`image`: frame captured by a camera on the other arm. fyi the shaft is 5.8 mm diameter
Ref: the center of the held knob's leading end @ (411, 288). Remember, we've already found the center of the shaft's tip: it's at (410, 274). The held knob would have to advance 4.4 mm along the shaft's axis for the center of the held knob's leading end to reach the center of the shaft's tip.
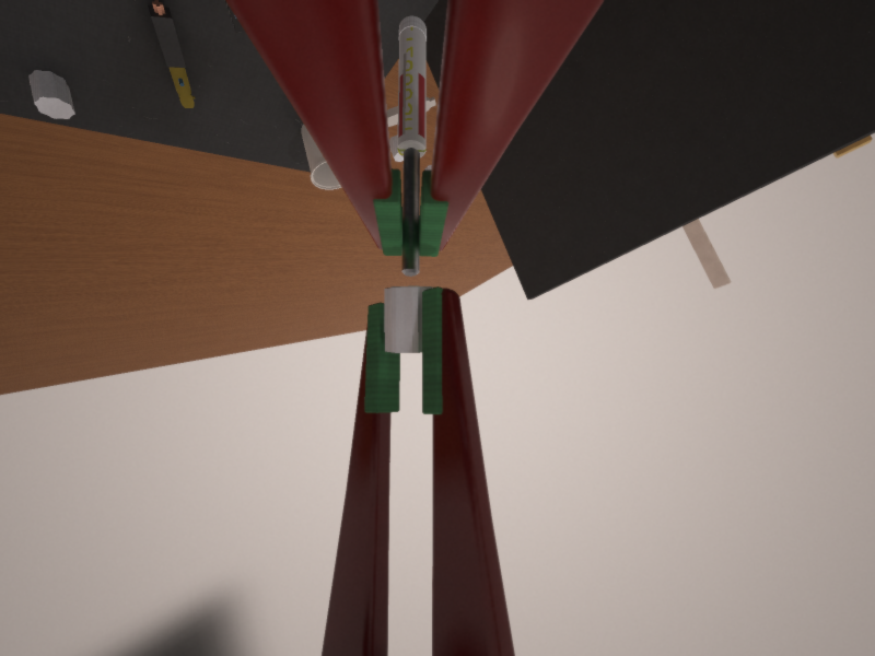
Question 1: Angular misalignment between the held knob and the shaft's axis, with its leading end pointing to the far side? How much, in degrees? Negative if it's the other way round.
-12
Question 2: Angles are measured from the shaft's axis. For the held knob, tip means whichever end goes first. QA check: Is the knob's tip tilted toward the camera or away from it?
The tip is tilted 12° toward the camera.
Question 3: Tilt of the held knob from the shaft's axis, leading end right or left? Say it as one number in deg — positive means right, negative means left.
-1
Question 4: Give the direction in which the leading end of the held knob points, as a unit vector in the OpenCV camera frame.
[-0.01, -1.00, -0.01]
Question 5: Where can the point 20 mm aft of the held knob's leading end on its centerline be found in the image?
(412, 349)
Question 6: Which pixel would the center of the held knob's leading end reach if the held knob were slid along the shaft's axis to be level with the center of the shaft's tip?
(411, 275)
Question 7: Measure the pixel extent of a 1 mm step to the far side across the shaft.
1.0
